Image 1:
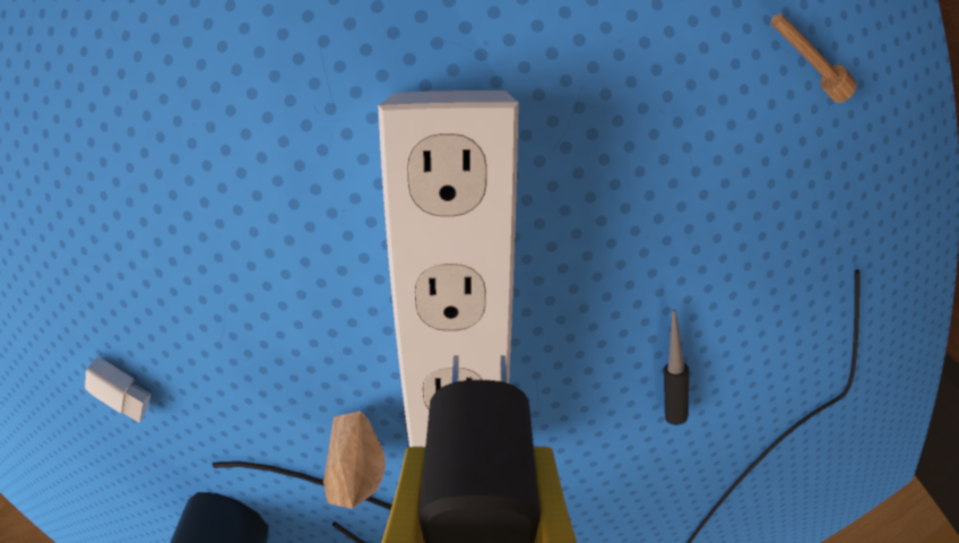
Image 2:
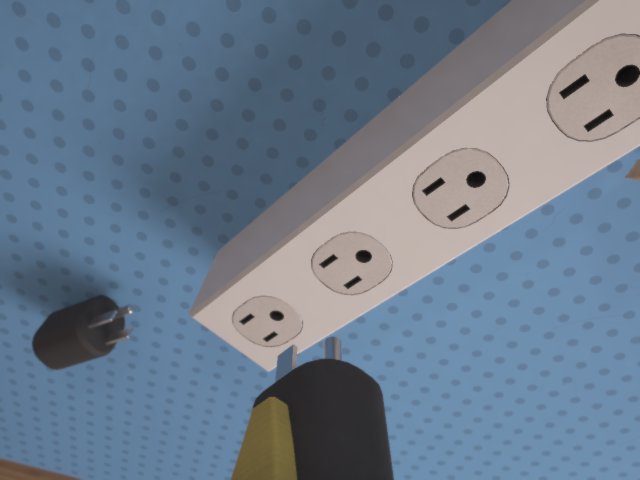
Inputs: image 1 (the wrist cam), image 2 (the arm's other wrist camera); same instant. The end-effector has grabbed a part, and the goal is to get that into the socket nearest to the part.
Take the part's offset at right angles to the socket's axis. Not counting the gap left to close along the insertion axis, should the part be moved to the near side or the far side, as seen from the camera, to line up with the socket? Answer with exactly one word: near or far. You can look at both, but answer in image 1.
far

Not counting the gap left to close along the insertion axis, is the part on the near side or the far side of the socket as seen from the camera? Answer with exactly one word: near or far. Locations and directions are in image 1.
near

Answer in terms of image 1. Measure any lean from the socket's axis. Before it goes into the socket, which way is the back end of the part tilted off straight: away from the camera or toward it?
The back end is tilted 6.6° away from the camera.

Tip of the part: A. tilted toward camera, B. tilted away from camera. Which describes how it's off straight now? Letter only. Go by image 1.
A

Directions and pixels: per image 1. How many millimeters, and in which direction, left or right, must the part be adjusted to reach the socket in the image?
8.3 mm, left

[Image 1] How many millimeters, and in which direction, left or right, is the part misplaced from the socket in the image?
8.3 mm, right

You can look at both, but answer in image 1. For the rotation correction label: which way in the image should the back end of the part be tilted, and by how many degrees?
Right, 2.9°

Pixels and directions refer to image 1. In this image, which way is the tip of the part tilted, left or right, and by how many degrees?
Right, 2.9 degrees
